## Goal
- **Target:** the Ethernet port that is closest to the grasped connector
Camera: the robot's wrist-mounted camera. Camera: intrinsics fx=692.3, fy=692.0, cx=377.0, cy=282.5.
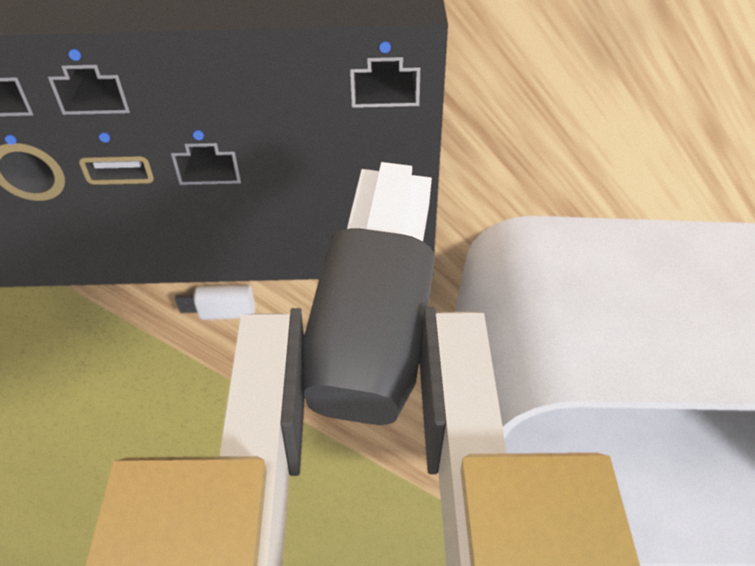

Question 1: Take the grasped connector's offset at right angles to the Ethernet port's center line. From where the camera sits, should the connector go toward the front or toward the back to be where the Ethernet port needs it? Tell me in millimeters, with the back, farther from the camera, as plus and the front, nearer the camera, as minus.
-2.8 mm
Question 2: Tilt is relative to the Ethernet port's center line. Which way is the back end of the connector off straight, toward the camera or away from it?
Away from the camera, by 9°.
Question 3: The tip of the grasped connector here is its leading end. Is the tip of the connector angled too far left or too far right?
Too far right
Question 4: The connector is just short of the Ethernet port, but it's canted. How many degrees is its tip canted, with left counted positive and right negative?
-11°
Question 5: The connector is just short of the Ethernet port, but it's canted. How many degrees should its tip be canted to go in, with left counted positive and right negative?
+11°
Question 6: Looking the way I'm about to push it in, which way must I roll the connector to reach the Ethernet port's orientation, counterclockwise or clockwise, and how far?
Counterclockwise, 2°.
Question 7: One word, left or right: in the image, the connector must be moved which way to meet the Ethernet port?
left
